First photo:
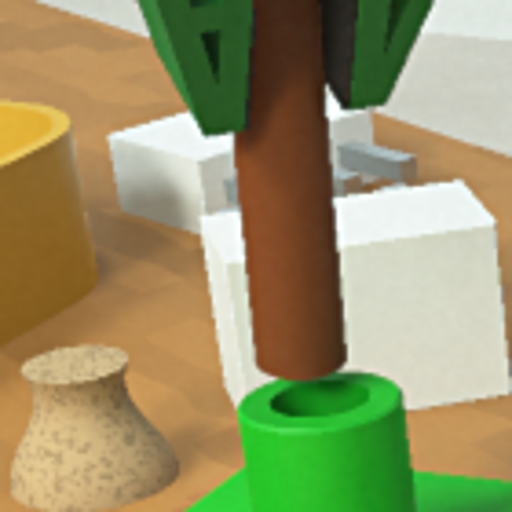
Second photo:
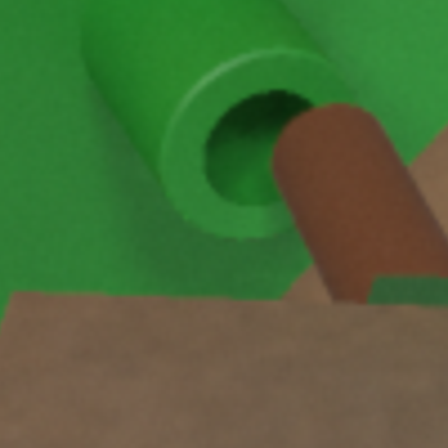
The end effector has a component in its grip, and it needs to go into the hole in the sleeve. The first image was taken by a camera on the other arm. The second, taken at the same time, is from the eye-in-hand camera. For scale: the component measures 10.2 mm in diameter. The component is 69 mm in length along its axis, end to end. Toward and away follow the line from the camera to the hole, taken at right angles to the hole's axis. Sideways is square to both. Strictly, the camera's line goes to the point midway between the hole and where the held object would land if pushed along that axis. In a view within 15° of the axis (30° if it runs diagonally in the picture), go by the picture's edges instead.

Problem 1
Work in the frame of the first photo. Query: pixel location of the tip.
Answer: [301, 359]
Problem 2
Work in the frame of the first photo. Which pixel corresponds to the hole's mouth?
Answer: [319, 398]
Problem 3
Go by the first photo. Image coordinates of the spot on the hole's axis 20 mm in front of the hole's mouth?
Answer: [295, 224]
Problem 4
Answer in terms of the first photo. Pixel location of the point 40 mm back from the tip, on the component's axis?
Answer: [269, 9]
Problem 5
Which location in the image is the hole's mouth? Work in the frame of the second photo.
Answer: [265, 149]
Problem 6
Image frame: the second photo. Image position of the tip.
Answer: [330, 157]
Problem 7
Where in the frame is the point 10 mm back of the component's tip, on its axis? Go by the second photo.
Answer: [365, 222]
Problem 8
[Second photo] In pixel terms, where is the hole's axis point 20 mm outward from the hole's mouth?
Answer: [362, 279]
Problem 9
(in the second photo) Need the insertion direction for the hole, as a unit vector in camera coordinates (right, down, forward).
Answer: [-0.44, -0.61, 0.66]
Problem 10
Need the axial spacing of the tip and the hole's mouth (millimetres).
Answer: 3 mm
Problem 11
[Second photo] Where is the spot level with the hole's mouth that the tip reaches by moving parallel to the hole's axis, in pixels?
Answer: [315, 138]
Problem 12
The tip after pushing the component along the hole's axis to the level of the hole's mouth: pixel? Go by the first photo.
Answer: [305, 386]
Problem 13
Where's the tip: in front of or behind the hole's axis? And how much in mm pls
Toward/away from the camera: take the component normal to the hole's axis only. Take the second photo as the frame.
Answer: behind, 2 mm
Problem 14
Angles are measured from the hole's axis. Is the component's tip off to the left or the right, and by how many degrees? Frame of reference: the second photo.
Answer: The right, 6.3°
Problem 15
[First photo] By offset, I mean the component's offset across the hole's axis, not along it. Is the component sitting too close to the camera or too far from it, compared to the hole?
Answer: Too far
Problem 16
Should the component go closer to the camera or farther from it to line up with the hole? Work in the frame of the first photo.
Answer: Closer
